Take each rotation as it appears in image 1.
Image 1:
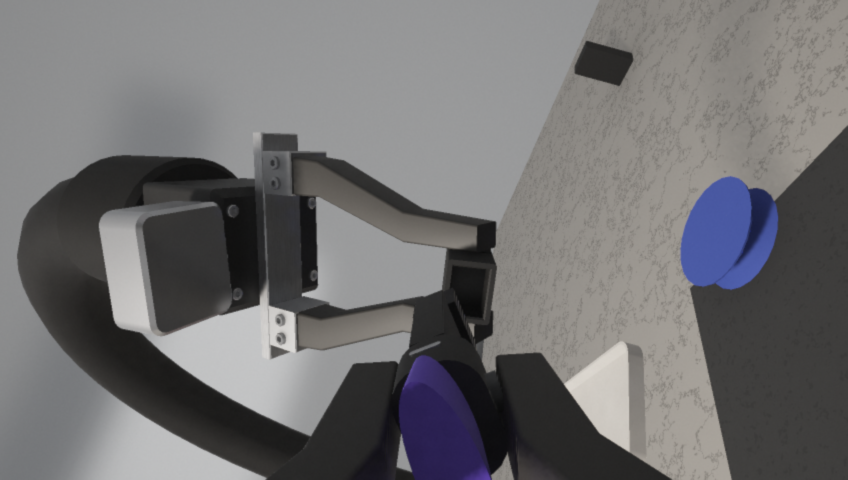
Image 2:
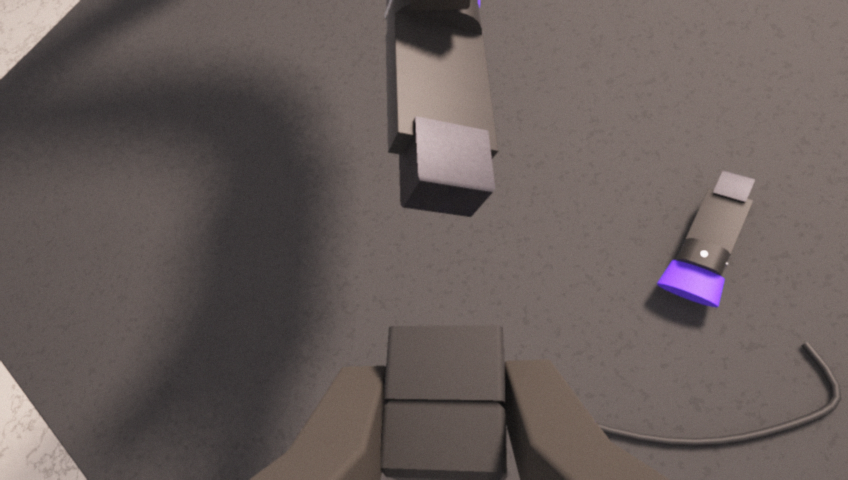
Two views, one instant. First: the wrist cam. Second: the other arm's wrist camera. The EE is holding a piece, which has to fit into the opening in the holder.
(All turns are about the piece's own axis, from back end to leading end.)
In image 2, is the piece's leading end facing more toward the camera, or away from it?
Toward
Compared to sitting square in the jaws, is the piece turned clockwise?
No
